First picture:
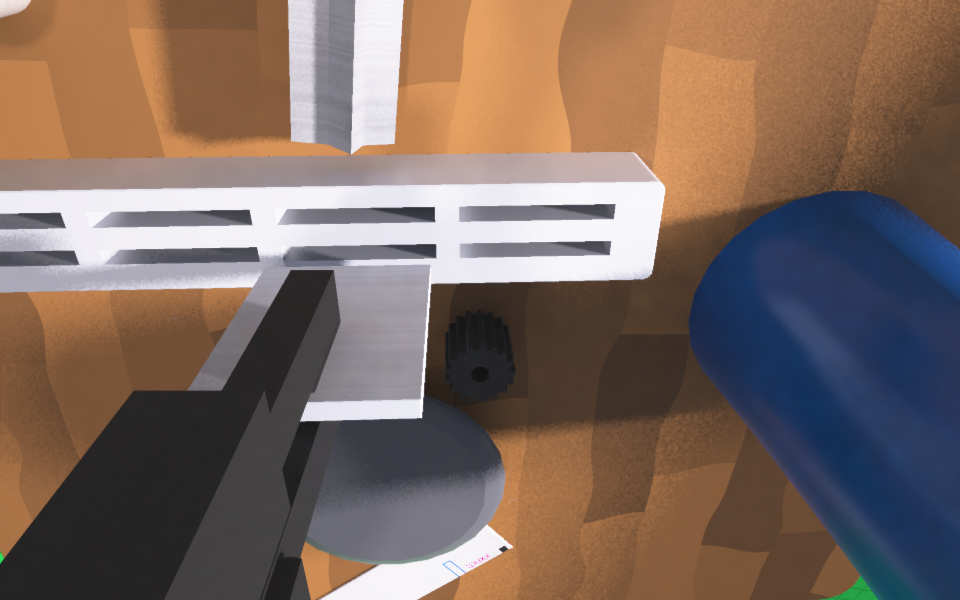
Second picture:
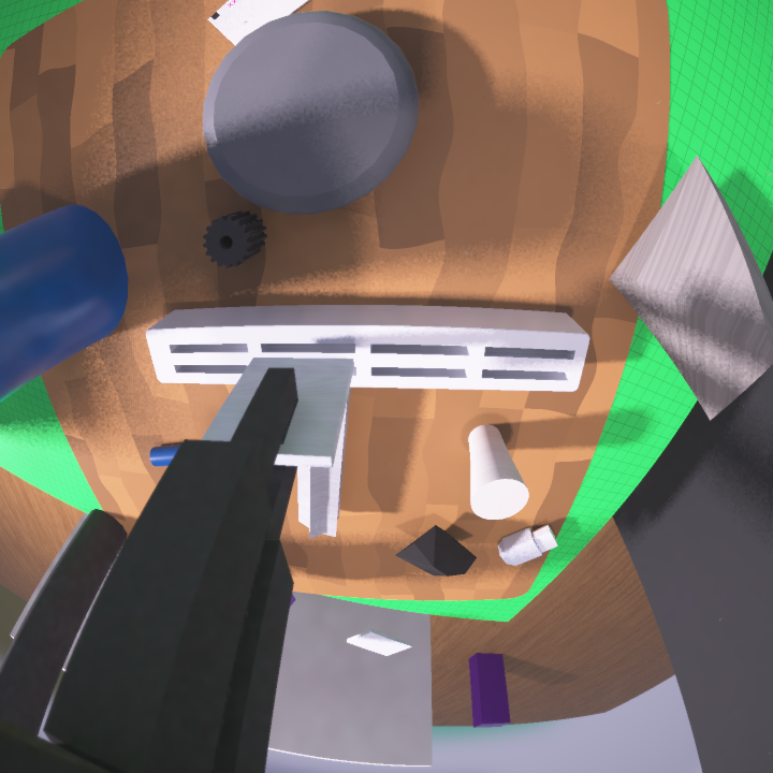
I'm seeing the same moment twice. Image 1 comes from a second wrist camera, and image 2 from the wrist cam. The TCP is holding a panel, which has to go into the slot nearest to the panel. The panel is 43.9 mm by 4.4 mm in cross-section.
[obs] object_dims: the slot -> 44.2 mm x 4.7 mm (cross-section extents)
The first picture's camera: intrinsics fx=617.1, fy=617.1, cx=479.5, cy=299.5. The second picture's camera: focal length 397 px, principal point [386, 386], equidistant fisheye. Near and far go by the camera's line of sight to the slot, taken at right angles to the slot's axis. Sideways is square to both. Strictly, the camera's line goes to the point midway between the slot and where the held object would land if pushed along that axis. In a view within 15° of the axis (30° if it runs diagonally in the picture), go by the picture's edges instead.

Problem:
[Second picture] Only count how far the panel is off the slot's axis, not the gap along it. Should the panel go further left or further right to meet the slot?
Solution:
left

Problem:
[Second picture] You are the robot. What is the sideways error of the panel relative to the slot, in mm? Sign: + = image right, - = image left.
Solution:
+1 mm

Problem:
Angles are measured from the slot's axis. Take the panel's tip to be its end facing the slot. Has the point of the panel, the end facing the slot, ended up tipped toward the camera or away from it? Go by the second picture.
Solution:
Toward the camera

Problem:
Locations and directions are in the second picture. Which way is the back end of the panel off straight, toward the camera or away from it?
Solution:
Away from the camera, by 2°.
